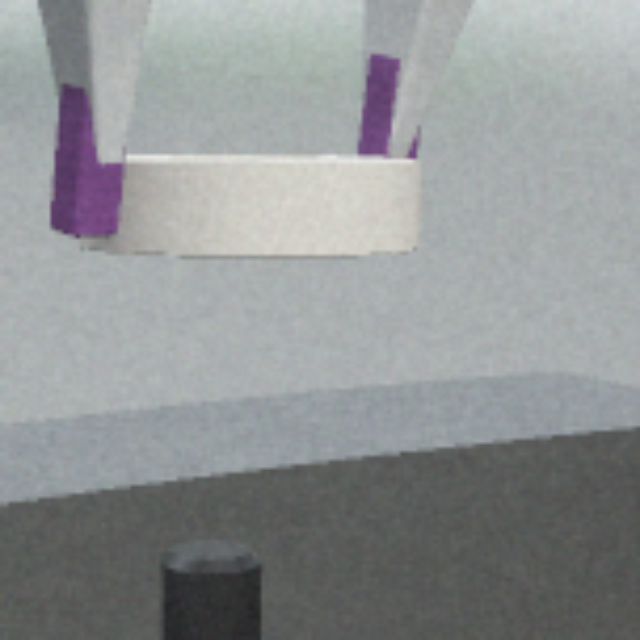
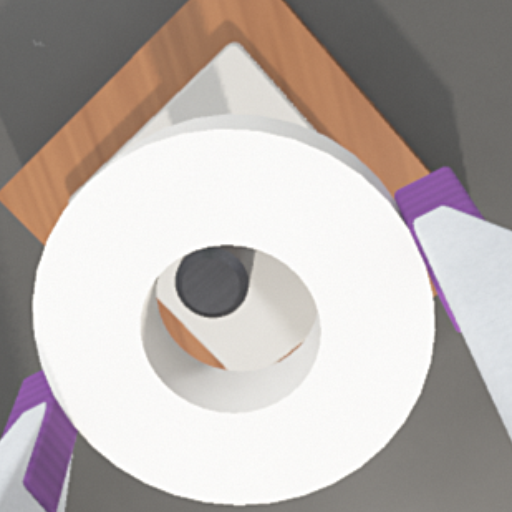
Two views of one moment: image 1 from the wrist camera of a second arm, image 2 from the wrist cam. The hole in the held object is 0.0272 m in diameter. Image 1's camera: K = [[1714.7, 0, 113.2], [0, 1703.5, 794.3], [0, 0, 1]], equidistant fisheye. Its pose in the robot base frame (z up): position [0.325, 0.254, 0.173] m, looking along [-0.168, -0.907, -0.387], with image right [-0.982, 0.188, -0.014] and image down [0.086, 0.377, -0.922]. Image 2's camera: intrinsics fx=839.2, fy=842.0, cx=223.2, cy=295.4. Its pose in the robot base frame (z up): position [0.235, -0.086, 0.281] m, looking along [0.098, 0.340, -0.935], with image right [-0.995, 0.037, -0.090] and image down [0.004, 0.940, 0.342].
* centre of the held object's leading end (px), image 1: (247, 243)
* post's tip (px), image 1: (211, 549)
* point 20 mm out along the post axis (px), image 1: (211, 435)
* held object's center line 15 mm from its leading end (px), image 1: (247, 159)
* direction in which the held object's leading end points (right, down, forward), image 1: [0.01, 0.92, 0.39]
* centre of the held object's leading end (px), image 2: (237, 296)
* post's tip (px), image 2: (210, 286)
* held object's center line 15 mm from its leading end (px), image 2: (229, 331)
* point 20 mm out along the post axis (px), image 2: (200, 318)
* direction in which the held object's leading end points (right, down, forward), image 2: [0.09, -0.34, 0.94]
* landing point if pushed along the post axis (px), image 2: (254, 217)
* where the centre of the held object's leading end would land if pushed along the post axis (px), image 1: (246, 524)

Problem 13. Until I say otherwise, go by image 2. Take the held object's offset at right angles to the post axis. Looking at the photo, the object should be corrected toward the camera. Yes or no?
No

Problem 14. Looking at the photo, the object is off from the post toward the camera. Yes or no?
Yes

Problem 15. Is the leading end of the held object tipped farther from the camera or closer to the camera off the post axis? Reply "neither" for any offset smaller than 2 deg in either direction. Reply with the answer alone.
neither

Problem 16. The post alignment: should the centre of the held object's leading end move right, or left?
left

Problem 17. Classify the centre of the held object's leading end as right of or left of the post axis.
right
